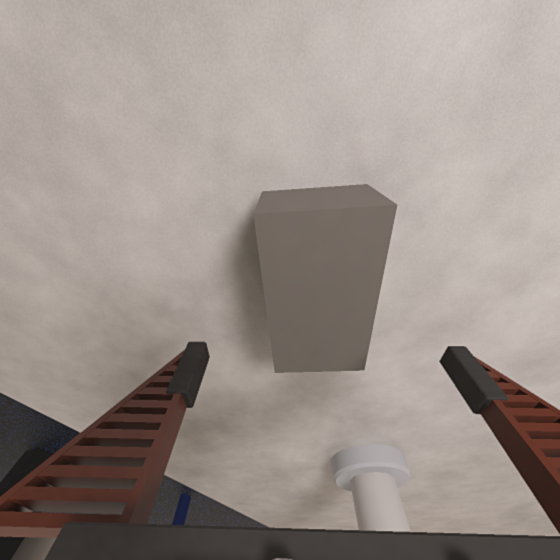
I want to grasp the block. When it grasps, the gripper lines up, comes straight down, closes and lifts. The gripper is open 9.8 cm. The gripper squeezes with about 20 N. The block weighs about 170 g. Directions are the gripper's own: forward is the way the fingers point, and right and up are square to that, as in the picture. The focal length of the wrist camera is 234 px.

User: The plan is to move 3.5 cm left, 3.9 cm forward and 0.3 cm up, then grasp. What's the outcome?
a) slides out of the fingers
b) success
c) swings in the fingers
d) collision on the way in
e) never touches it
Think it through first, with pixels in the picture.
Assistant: Open fingertips: (164, 289) and (340, 291)
Their height above the table: 1.9 cm
Way in: a finger hits the block at (348, 320).
Answer: d
